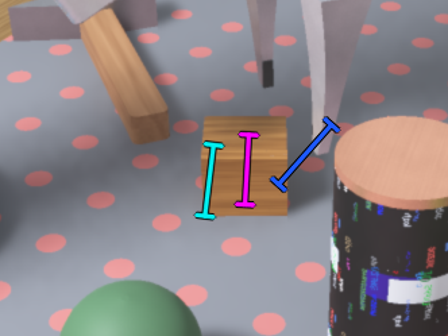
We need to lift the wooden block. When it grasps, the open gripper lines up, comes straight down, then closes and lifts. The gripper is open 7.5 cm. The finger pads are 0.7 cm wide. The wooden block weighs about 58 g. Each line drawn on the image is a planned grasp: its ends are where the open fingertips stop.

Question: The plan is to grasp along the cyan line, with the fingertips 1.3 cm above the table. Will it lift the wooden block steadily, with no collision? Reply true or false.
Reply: true
